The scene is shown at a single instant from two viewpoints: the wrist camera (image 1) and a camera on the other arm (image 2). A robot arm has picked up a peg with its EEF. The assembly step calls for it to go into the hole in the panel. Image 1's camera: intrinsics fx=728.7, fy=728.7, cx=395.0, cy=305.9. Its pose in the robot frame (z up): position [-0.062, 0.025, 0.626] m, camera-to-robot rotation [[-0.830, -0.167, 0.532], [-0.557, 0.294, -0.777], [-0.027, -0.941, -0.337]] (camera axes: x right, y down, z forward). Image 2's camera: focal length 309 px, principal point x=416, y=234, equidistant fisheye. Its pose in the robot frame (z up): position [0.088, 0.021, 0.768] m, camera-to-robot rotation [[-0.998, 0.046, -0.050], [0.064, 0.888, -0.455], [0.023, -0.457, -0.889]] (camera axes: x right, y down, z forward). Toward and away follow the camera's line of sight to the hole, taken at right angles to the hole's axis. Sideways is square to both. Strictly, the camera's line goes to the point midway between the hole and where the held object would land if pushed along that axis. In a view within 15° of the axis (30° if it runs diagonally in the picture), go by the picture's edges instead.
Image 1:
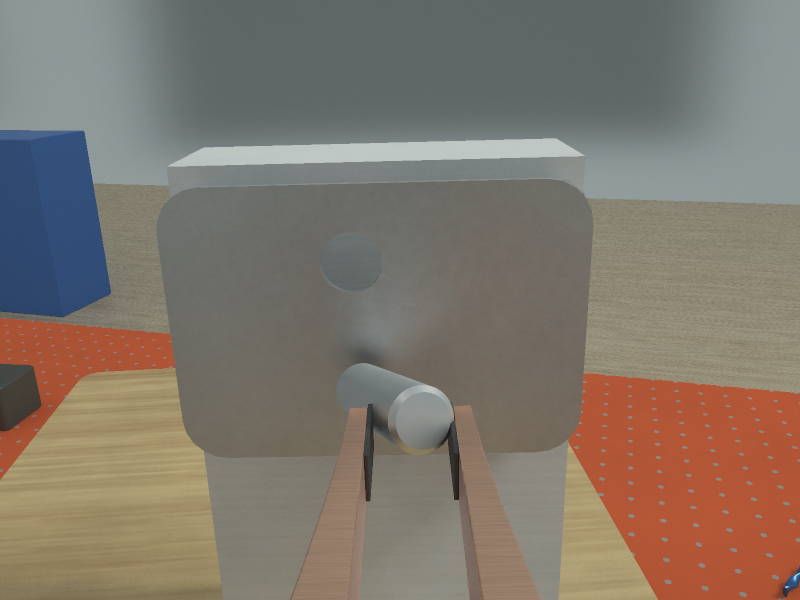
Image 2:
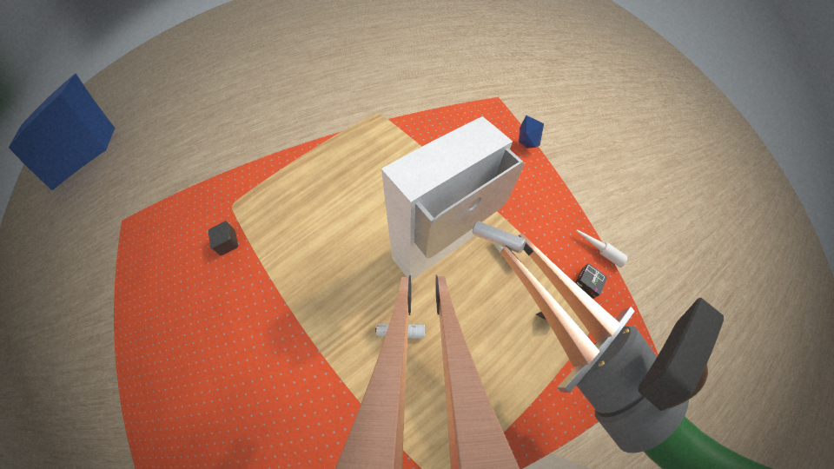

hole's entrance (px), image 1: x=351, y=262
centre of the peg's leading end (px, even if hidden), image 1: x=361, y=389
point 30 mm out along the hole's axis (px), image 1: x=340, y=308
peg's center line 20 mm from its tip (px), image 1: x=386, y=402
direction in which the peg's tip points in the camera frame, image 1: [-0.30, -0.02, 0.95]
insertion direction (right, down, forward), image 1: [0.01, -0.34, 0.94]
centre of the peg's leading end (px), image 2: x=475, y=227
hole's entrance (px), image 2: x=474, y=204
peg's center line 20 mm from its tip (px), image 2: x=497, y=236
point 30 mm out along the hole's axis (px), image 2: x=502, y=233
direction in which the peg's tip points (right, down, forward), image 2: [-0.80, -0.35, 0.49]
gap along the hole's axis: 7.1 mm
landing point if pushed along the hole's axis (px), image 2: x=469, y=221
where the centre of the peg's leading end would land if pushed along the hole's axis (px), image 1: x=362, y=375

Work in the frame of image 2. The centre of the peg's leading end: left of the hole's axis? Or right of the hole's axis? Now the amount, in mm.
12.1 mm left

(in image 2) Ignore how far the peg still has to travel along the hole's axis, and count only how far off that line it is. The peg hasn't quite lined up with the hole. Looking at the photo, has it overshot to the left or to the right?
It has overshot to the left.

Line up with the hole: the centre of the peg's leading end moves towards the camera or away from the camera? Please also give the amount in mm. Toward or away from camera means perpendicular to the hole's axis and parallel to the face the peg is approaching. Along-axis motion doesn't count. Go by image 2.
25.0 mm towards

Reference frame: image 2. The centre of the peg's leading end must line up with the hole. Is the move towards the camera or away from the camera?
towards

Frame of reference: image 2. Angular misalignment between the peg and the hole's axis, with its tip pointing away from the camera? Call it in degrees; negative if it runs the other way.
7

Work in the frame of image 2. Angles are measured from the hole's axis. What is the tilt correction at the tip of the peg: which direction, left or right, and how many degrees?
Right, 25°

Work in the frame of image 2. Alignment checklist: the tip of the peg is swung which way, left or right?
left

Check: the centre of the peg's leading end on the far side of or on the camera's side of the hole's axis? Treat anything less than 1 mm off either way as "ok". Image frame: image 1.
far side

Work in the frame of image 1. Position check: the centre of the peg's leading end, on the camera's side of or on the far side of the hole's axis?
far side

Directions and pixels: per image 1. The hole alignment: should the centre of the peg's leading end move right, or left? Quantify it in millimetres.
6.9 mm left
